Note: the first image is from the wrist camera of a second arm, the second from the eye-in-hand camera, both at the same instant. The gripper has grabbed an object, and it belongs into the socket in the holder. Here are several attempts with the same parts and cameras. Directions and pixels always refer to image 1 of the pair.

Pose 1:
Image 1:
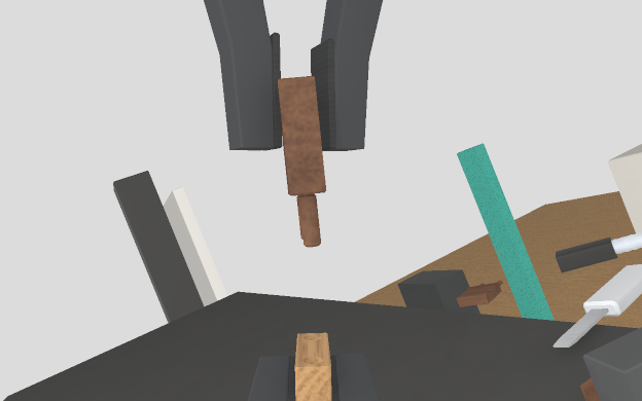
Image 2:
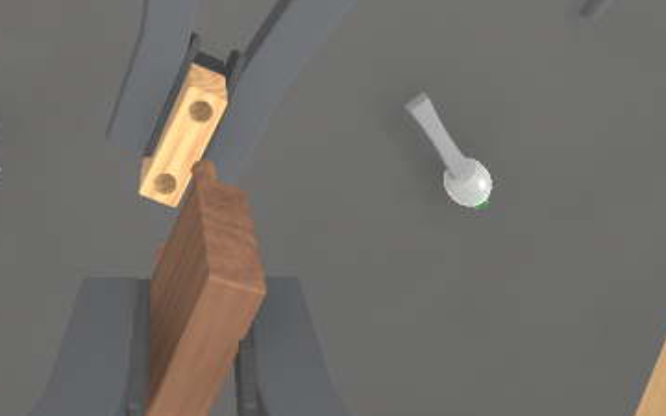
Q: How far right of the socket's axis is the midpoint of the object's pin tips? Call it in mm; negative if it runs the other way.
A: 0

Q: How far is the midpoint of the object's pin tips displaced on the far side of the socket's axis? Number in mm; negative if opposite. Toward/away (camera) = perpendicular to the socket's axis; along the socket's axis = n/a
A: -2

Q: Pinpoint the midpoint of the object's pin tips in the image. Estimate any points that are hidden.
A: (310, 242)

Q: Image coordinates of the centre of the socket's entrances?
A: (312, 348)

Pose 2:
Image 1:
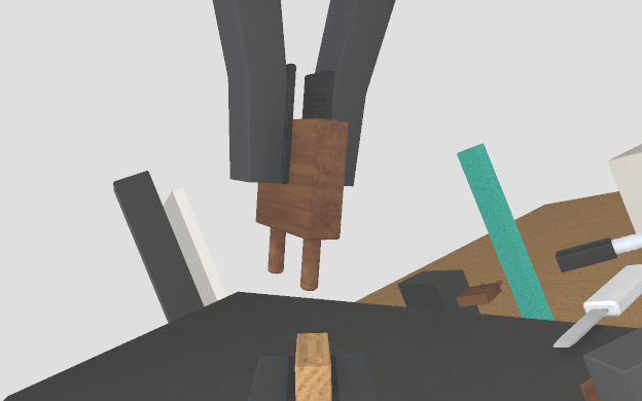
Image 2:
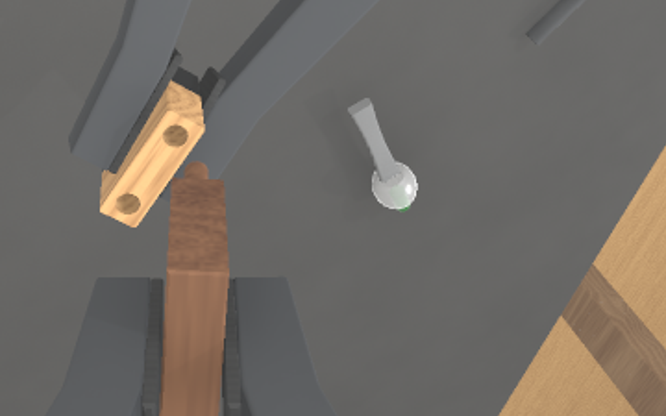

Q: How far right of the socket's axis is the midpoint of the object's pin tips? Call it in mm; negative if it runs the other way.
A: -5

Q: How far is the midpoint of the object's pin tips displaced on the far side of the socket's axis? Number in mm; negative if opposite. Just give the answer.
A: -6

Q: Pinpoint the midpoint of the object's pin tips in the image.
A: (291, 280)

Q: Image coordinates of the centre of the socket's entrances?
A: (312, 348)

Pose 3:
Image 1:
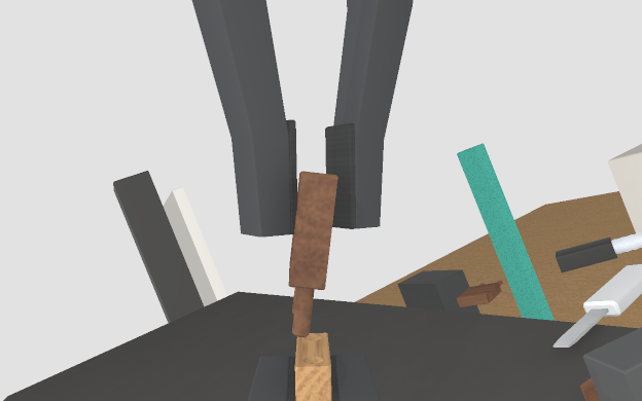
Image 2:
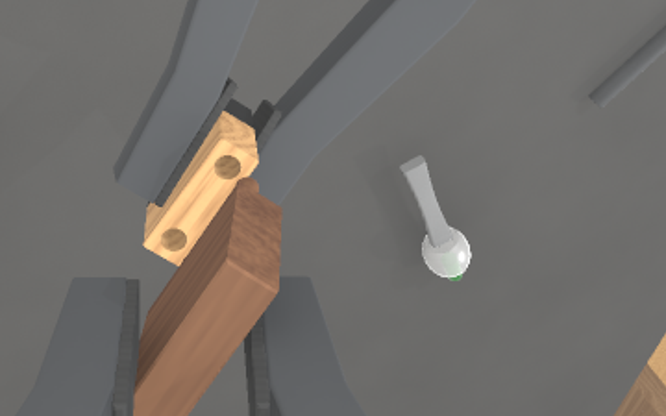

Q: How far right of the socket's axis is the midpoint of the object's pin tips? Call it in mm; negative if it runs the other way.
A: -3

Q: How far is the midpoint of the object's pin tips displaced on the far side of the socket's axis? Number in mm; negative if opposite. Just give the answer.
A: -2

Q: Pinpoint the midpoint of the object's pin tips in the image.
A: (299, 324)

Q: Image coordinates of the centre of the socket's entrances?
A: (312, 348)

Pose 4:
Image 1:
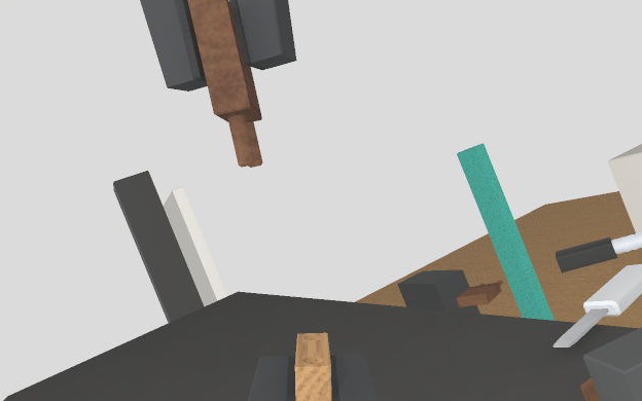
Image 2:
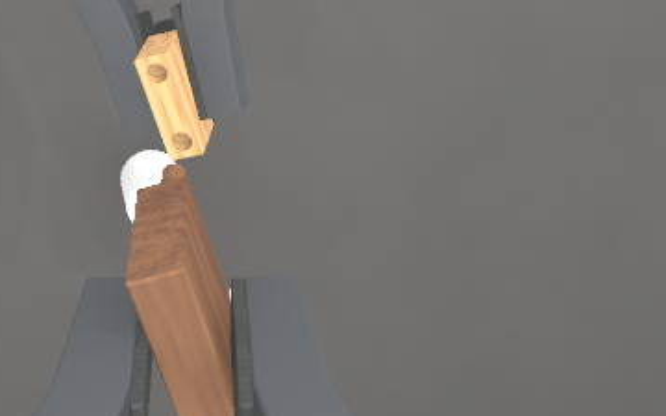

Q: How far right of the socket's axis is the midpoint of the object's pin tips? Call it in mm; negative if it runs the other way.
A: -15

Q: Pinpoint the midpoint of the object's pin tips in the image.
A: (251, 166)

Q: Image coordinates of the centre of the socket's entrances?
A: (312, 348)

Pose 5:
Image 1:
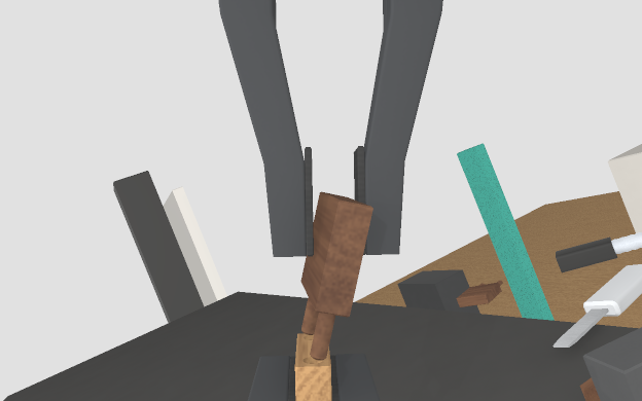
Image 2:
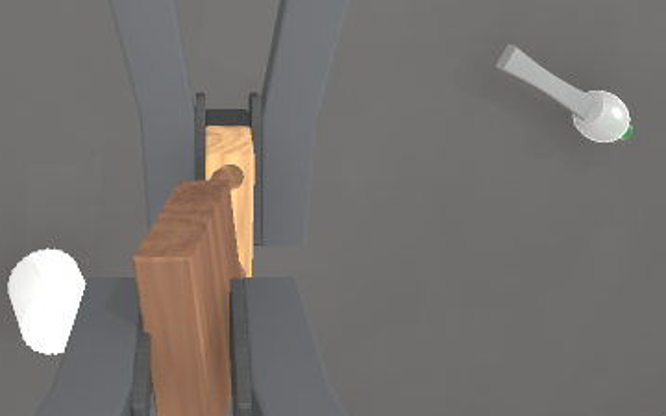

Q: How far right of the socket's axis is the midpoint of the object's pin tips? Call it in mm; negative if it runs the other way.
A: 0

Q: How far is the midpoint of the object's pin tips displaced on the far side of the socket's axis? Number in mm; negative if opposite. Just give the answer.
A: 0

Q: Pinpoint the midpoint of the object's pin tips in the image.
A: (312, 344)

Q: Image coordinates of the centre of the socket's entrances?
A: (312, 348)
